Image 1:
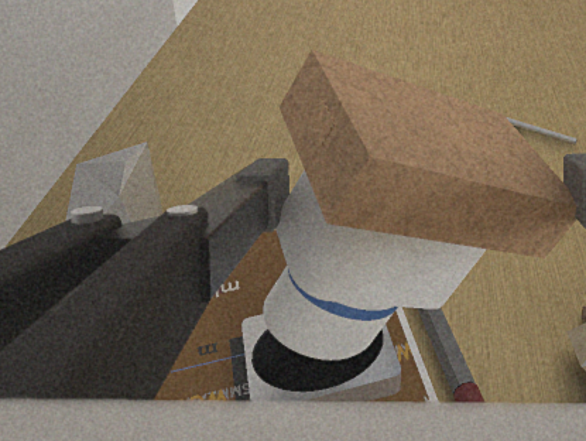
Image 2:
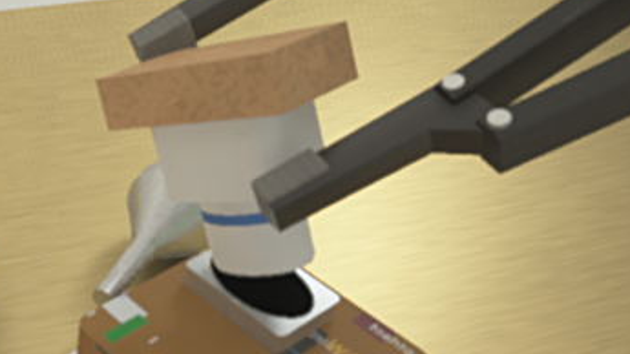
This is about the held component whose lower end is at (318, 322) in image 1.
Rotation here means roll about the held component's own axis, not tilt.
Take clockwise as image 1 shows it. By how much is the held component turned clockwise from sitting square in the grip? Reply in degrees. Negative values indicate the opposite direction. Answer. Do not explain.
-27

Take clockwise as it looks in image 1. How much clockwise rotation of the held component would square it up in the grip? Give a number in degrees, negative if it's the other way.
27

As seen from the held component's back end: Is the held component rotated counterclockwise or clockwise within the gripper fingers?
counterclockwise
